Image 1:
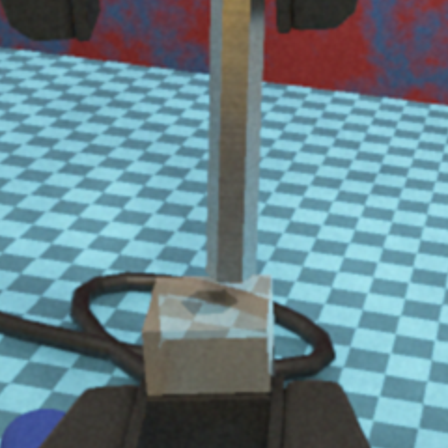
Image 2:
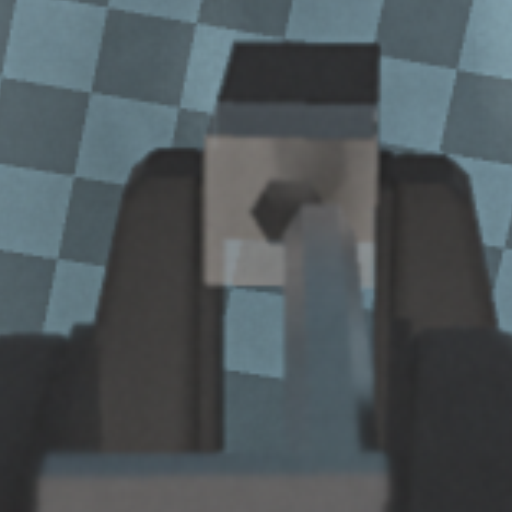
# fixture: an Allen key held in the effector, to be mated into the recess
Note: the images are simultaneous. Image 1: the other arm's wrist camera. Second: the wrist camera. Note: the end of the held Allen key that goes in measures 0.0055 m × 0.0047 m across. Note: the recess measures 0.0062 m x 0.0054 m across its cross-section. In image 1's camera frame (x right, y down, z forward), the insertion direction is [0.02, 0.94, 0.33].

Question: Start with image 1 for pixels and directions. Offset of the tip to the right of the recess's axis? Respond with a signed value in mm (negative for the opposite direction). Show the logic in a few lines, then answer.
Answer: Tip at (230, 275), recess at (209, 301)
Gap along the axis ≈ 3.2 mm
Pushed straight in, it lands at (232, 302)
Its miss has a component of 22.9 px to the right
Scale that way ≈ 9.26 px/mm
Offset = 22.9 / 9.26 = 2.5 mm
Answer: 2.5
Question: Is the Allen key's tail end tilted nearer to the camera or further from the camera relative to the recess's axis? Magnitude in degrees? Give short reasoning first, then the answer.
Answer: If it were straight, the Allen key would be seen about 63° from end-on
It's seen about 68° from end-on
Its tail end leans 68 - 63 = 5° further from the camera, so its tip points nearer to the camera
Answer: Further, 5°
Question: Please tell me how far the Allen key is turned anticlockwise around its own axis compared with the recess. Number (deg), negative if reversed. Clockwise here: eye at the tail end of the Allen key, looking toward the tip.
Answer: 0
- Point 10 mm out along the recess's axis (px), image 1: (204, 217)
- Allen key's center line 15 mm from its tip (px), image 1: (234, 141)
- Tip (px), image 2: (319, 233)
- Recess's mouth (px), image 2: (289, 212)
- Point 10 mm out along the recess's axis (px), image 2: (280, 268)
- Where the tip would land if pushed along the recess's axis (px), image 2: (321, 216)
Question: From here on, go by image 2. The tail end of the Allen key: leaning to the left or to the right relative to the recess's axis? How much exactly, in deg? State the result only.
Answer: Right, 3°
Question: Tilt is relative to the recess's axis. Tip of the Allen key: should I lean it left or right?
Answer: Right.
